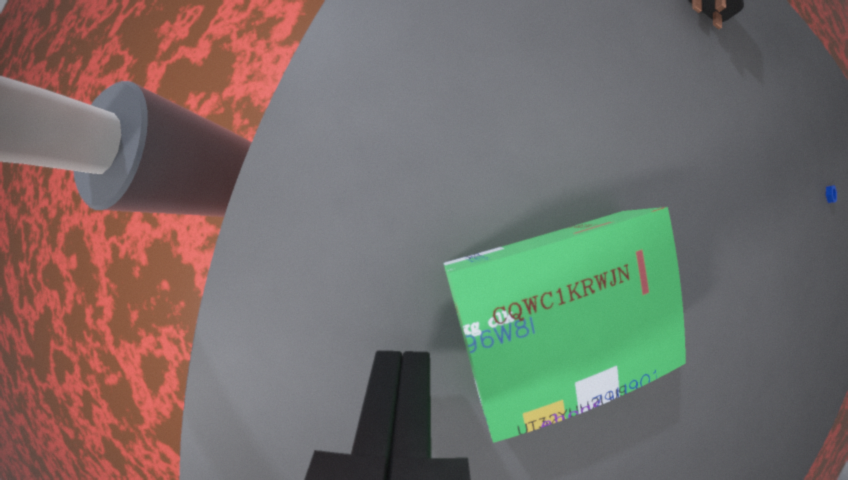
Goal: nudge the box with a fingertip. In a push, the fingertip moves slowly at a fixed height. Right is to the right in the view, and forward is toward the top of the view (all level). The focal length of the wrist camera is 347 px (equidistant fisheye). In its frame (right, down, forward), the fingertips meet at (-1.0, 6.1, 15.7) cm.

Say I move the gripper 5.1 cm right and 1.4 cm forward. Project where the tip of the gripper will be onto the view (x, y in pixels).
(510, 339)

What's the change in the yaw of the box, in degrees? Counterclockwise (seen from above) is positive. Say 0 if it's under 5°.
0
